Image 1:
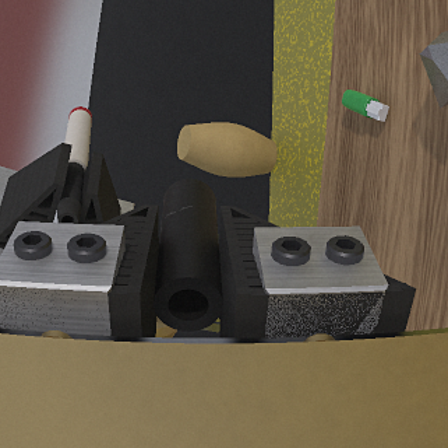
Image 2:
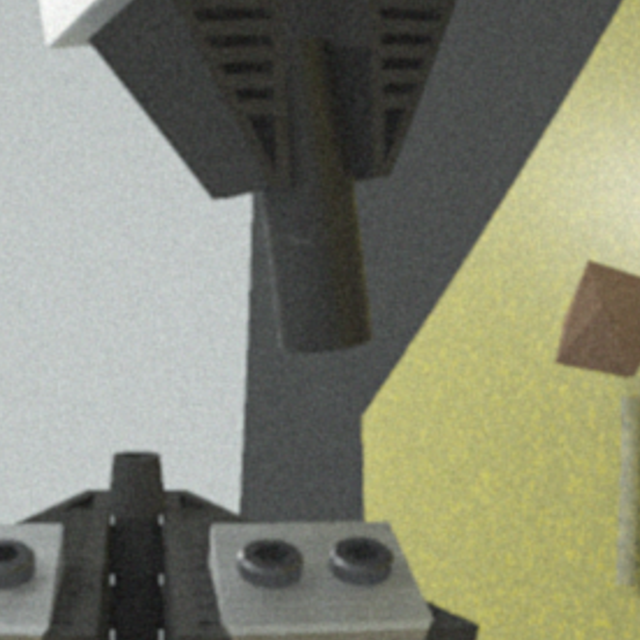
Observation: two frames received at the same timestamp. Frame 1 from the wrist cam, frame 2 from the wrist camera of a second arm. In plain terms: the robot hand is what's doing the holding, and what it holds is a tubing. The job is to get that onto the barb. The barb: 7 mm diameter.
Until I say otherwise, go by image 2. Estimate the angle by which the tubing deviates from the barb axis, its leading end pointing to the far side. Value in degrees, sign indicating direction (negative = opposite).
+1

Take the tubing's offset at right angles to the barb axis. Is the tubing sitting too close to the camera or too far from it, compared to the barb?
Too far

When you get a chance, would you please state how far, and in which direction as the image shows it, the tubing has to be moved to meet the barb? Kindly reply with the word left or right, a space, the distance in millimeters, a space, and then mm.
left 23 mm

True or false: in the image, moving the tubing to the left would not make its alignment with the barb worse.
True

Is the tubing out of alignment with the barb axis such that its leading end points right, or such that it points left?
right
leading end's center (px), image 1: (189, 201)
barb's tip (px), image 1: (67, 221)
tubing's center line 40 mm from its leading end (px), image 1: (188, 303)
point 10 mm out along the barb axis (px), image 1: (65, 242)
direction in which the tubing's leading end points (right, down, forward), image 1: [-0.02, -0.35, 0.94]
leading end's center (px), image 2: (327, 346)
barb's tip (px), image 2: (136, 455)
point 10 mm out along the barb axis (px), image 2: (136, 367)
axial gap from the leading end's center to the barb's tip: 11 mm
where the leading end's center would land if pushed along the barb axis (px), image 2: (325, 423)
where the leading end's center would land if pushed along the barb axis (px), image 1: (184, 180)

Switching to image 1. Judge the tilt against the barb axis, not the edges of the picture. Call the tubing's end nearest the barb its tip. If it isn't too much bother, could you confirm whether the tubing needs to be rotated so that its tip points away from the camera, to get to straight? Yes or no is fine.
No

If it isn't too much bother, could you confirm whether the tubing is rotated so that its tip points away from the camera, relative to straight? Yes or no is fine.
Yes
